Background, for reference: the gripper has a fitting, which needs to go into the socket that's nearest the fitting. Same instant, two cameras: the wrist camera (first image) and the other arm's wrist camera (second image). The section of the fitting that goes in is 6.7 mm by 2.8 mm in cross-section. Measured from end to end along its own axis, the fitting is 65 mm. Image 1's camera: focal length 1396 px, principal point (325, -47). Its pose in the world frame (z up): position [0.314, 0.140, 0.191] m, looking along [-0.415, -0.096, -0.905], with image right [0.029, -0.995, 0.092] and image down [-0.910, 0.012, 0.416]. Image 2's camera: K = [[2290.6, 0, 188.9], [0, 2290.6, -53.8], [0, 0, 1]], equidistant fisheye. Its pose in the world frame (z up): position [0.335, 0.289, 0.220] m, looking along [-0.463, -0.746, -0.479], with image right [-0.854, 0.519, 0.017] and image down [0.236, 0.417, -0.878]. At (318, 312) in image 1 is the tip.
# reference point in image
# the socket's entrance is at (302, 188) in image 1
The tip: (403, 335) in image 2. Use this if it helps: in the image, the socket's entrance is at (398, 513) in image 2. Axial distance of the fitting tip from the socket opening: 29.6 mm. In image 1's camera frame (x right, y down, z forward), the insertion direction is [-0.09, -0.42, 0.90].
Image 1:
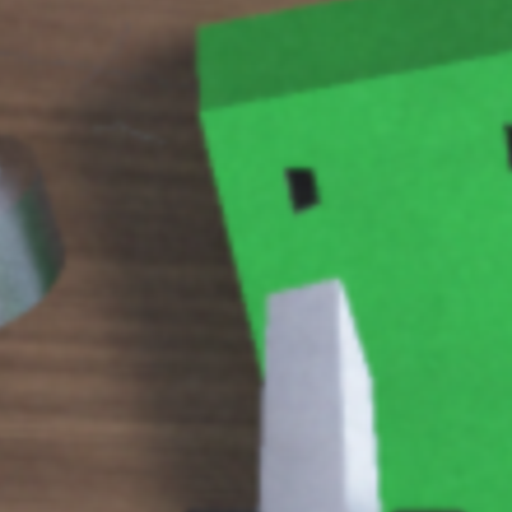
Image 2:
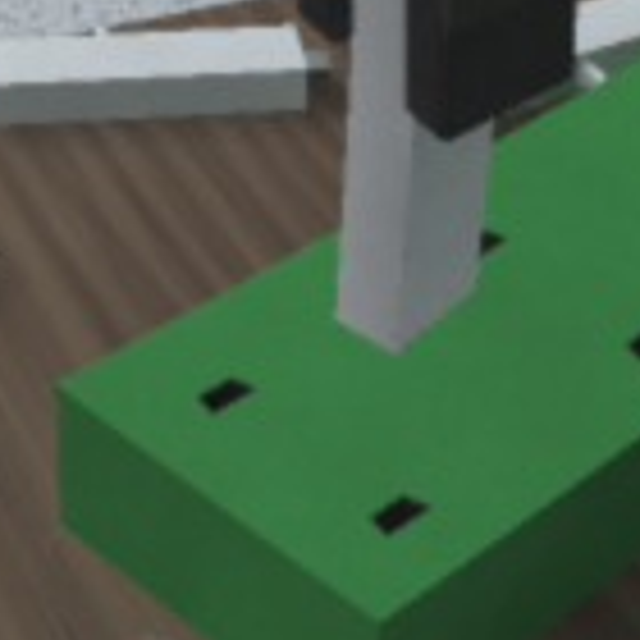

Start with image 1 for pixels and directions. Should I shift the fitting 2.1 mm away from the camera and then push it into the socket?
Not yet. Tilt the fitting's back end 4 degrees right and 4 degrees away from the camera, pivoting on its tip. Twist it 5 degrees clockwise, as seen from its back end. Then make that move, and guide it straight in.
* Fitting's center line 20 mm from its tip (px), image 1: (320, 422)
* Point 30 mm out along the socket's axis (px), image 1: (321, 328)
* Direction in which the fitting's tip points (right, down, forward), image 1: [-0.02, -0.36, 0.93]
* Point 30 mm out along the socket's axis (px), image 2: (416, 325)
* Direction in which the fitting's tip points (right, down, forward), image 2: [0.00, 0.83, 0.56]
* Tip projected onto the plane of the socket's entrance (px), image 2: (386, 521)
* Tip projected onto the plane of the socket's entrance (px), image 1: (300, 176)
